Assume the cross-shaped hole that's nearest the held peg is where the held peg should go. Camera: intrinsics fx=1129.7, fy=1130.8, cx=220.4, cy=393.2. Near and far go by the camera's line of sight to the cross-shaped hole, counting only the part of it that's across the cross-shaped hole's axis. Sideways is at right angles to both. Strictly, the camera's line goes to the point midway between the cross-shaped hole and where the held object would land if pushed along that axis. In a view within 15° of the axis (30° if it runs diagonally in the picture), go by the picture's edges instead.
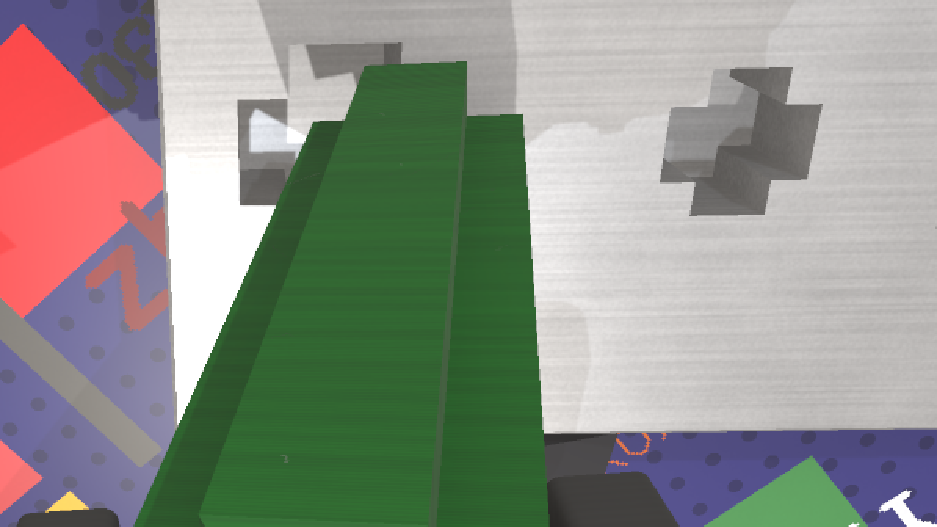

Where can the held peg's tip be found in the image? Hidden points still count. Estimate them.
(417, 163)

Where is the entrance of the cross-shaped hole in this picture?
(343, 152)

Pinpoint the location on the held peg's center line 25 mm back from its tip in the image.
(407, 216)

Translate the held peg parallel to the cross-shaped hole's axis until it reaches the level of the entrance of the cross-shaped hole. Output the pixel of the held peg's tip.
(411, 152)

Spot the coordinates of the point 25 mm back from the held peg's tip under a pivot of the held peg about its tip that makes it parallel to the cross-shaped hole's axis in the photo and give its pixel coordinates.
(439, 204)

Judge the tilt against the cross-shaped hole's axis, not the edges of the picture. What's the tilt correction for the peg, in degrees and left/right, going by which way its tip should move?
12° left

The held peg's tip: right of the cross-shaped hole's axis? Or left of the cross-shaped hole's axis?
right

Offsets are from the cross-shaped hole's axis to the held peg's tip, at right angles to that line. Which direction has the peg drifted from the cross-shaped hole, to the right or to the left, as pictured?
It has drifted to the right.

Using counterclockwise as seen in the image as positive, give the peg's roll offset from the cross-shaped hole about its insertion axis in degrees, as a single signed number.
4

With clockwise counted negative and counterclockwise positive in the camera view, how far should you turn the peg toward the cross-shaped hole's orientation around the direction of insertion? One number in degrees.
-4°

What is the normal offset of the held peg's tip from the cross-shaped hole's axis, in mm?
12.5
